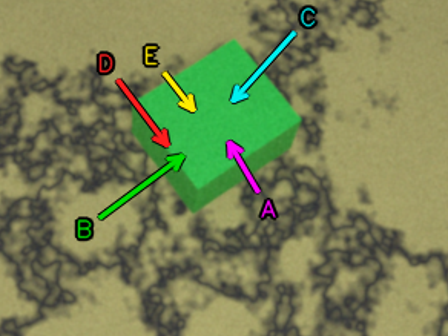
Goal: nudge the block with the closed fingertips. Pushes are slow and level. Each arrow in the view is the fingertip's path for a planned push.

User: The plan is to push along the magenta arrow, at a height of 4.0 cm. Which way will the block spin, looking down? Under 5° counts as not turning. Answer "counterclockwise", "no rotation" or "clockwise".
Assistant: no rotation

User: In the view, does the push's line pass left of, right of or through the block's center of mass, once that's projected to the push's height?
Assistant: Through it

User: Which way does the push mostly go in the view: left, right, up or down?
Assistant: up

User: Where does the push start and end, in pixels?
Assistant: From [257, 191] to [229, 143]
